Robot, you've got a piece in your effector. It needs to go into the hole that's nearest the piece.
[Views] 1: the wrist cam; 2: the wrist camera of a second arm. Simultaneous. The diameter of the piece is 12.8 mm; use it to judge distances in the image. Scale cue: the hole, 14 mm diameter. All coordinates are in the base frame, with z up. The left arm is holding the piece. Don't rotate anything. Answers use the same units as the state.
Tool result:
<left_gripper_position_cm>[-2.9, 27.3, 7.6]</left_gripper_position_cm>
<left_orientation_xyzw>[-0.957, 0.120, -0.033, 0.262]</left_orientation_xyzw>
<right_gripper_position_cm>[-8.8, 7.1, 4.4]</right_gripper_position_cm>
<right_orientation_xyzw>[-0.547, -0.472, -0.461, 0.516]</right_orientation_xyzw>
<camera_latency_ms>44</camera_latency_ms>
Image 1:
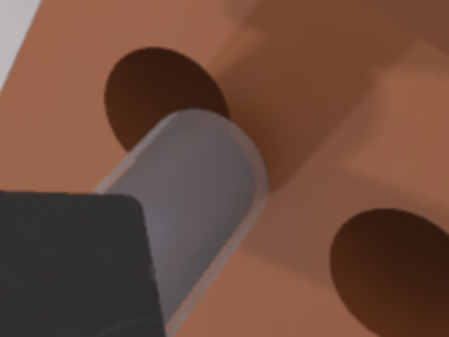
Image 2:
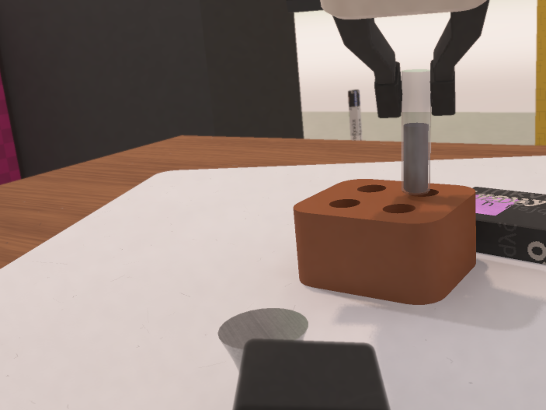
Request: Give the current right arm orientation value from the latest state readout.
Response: [-0.547, -0.472, -0.461, 0.516]
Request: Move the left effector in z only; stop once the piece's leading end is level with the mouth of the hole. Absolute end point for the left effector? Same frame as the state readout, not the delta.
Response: [-2.9, 27.3, 7.4]
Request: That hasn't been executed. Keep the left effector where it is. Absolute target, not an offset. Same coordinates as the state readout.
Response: [-2.9, 27.3, 7.6]
